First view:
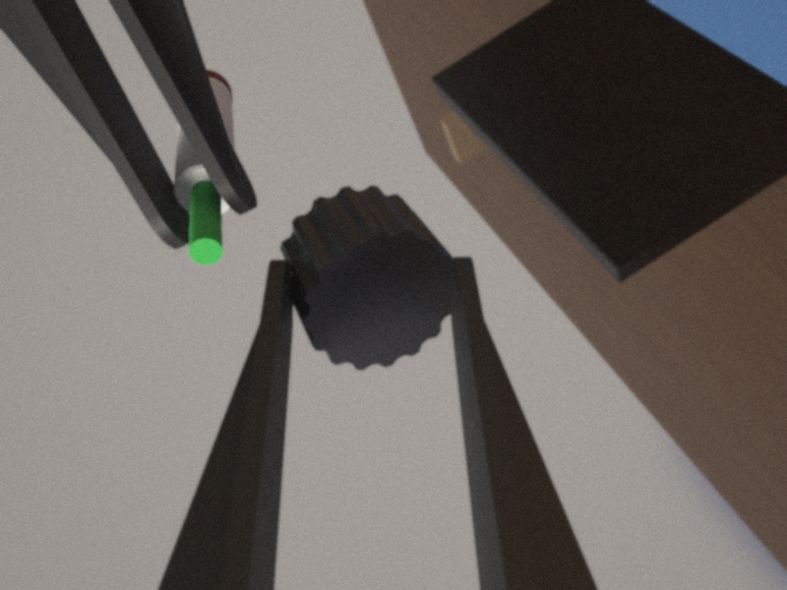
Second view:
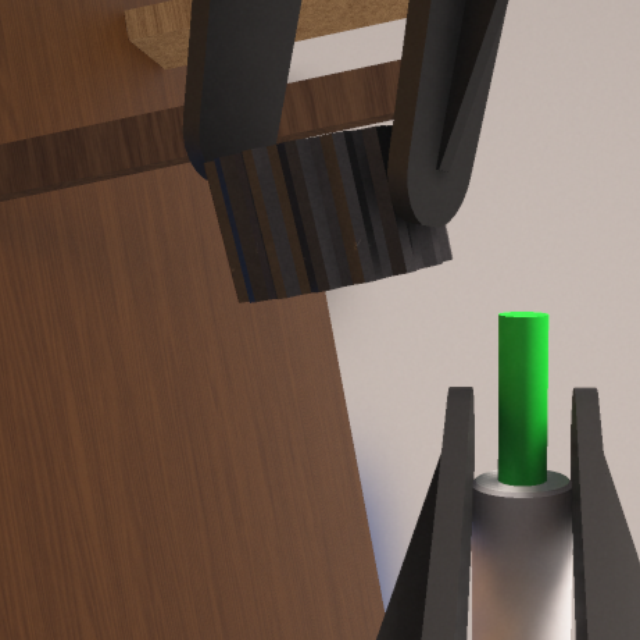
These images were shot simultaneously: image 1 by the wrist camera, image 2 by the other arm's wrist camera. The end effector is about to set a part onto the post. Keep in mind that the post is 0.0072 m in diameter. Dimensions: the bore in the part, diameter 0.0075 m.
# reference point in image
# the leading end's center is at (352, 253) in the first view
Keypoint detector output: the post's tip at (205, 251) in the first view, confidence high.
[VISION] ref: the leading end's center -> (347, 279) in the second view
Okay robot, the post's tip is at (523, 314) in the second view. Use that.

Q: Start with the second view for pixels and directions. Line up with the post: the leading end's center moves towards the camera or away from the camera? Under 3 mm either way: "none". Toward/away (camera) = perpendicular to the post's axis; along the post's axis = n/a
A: Towards

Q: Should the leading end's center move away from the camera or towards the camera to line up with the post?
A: Towards

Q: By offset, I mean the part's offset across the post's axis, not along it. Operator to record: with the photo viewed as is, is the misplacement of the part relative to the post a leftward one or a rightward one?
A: Leftward

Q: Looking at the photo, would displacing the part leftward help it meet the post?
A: No

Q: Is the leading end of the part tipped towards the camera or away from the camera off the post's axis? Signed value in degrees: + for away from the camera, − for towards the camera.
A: 0
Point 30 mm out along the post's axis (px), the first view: (205, 345)
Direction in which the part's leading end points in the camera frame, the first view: [-0.35, -0.53, 0.78]
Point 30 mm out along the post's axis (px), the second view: (525, 93)
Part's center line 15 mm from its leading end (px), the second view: (325, 182)
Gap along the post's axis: 3.4 mm
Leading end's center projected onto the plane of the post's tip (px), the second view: (347, 301)
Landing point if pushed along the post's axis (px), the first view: (350, 244)
